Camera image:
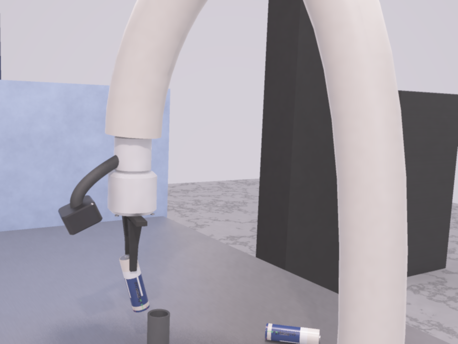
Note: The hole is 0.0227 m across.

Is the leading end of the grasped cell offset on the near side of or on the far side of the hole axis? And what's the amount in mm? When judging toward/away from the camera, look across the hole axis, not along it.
Can't tell exactly from this view: probably between 1 mm to the near side and 12 mm to the far side. A closer look or another angle would help.
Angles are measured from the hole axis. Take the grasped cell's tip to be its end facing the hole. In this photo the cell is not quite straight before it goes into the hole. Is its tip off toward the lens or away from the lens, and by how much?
Away from the lens, 4°
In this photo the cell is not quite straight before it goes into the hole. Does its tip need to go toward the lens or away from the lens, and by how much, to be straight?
Toward the lens, 4°
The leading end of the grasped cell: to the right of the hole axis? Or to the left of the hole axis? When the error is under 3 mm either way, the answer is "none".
Left
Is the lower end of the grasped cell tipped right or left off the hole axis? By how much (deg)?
Right, 15°
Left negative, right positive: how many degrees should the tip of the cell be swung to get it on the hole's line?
-15°
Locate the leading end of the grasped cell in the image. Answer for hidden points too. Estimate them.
[141, 308]
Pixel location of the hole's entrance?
[158, 313]
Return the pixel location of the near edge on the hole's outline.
[158, 316]
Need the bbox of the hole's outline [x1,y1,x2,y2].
[149, 309, 167, 316]
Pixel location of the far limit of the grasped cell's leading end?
[141, 304]
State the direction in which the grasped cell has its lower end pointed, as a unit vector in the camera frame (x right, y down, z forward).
[0.20, 0.95, 0.24]
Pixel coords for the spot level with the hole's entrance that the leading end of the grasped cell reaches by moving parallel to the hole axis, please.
[141, 311]
